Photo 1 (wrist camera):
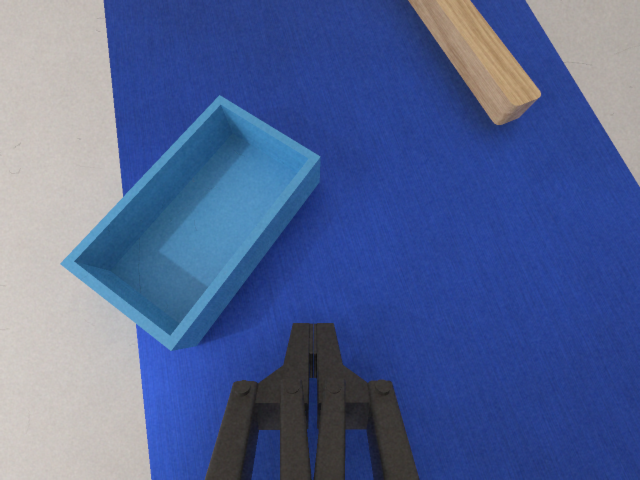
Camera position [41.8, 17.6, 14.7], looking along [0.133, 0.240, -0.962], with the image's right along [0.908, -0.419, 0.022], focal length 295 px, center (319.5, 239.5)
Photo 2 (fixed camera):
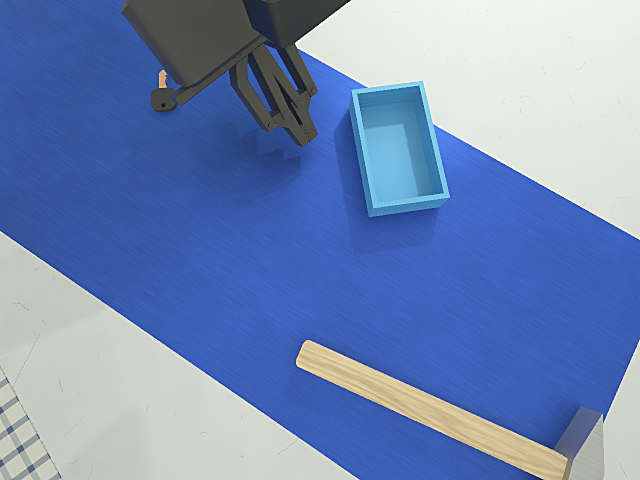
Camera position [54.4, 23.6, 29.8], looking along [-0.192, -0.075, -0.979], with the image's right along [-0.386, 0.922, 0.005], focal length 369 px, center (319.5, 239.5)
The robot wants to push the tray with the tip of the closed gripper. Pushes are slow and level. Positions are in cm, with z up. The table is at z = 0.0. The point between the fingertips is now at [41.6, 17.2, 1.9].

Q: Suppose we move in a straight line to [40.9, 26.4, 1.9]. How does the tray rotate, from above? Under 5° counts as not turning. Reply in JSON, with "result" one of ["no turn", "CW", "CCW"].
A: {"result": "CCW"}

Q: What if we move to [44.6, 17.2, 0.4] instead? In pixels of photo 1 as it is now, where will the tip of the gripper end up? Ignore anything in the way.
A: [370, 306]

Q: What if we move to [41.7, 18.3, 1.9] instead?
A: [304, 310]
